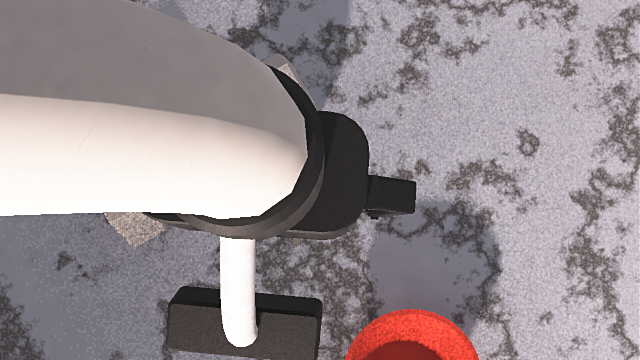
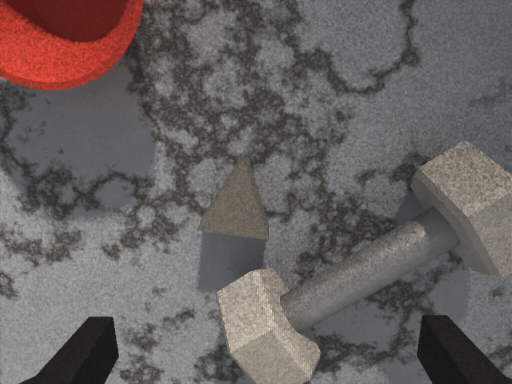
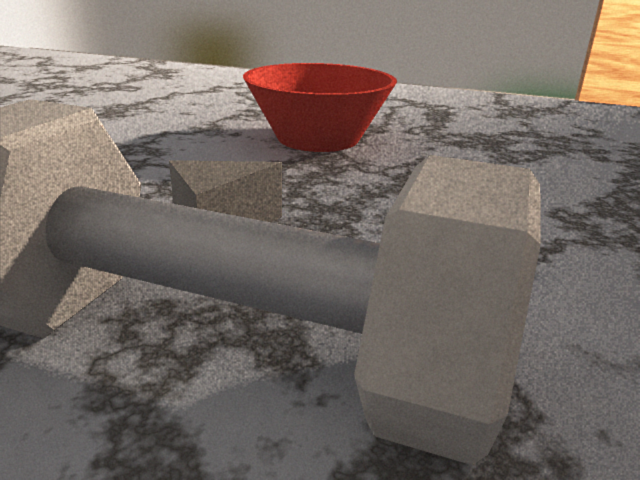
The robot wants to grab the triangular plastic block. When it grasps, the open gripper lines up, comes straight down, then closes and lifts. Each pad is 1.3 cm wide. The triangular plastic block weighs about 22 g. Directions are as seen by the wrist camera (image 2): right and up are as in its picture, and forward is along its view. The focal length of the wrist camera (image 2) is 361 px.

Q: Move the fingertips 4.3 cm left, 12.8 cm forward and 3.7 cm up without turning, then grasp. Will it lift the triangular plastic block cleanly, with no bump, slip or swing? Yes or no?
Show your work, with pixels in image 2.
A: Open fingertips: [127, 192] and [253, 190]
Their height above the table: 0.6 cm
Way in: a finger hits the triangular plastic block at [260, 211].
Answer: No

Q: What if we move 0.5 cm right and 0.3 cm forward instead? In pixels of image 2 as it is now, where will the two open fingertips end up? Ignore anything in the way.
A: [140, 332] and [434, 331]

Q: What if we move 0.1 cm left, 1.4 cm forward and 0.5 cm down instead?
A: [132, 335] and [395, 334]

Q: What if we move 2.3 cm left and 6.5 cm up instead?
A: [24, 84] and [325, 78]
